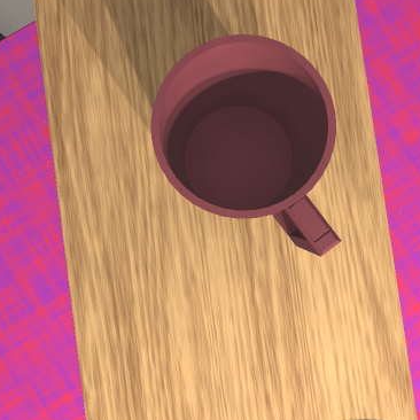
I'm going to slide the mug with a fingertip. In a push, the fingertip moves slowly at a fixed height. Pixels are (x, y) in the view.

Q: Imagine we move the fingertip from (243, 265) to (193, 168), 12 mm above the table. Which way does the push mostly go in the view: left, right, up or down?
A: up

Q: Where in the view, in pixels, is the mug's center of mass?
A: (246, 157)

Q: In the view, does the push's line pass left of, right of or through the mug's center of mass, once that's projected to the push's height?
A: Left of it

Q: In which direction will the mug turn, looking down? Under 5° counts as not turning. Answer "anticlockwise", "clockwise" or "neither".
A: clockwise
